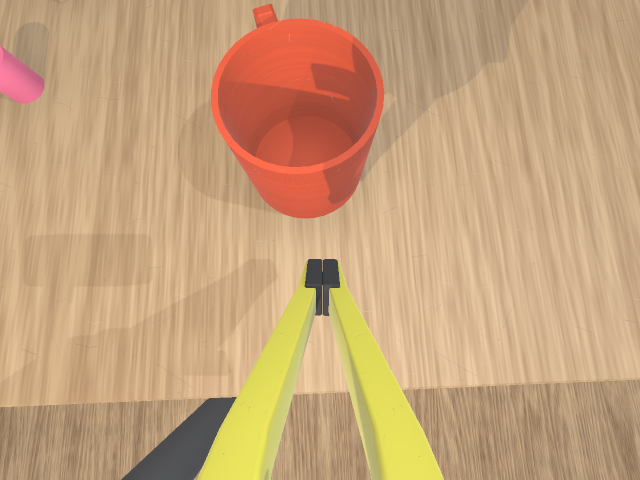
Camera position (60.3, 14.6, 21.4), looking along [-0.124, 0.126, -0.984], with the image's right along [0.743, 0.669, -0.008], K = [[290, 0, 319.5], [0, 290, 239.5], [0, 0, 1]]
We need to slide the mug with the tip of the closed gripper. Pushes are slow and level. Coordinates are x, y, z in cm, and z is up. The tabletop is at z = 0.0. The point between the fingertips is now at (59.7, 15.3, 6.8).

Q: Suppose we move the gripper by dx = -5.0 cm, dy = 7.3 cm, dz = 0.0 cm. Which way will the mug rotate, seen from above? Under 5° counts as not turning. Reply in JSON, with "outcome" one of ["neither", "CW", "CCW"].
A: {"outcome": "CCW"}

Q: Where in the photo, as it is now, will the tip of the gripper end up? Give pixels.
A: (343, 114)

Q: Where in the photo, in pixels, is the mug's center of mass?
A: (300, 134)

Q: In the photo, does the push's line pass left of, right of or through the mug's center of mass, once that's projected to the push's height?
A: Right of it
